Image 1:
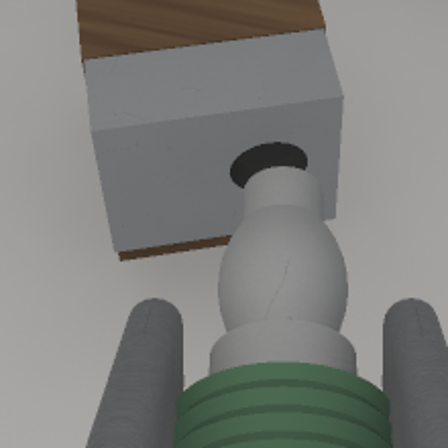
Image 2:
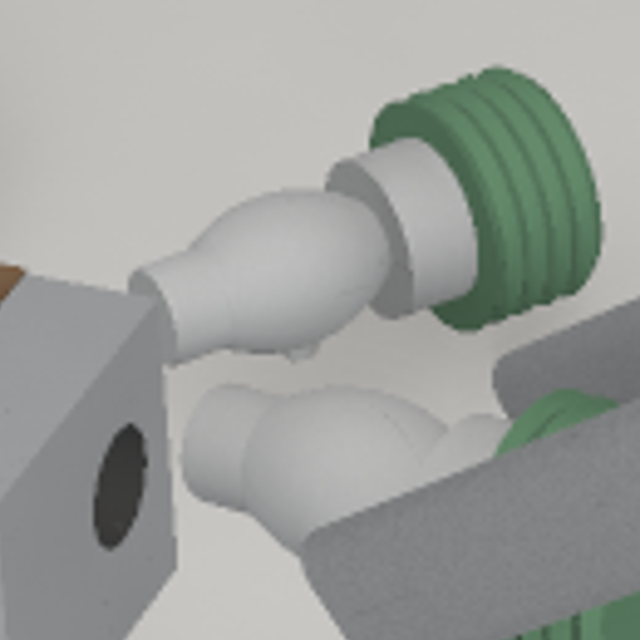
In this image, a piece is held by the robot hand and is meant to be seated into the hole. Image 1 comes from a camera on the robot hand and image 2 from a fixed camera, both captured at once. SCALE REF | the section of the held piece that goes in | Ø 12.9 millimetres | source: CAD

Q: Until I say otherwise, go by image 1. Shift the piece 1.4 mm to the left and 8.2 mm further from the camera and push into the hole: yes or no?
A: No. Swing the piece's rear end 10° to the right and 4° further from the camera, pivoting on its tip. Then make that move, and push it straight in.
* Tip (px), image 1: (283, 191)
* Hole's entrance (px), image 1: (268, 167)
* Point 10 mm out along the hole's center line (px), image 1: (279, 214)
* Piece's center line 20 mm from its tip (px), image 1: (283, 296)
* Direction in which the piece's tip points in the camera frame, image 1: [0.00, -0.71, 0.70]
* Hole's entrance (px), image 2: (120, 487)
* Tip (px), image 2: (213, 440)
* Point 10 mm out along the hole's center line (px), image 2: (206, 504)
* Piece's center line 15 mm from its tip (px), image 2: (333, 474)
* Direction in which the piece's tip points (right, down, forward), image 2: [-0.79, -0.20, 0.58]
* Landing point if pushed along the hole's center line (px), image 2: (116, 421)
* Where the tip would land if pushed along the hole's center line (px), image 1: (270, 137)
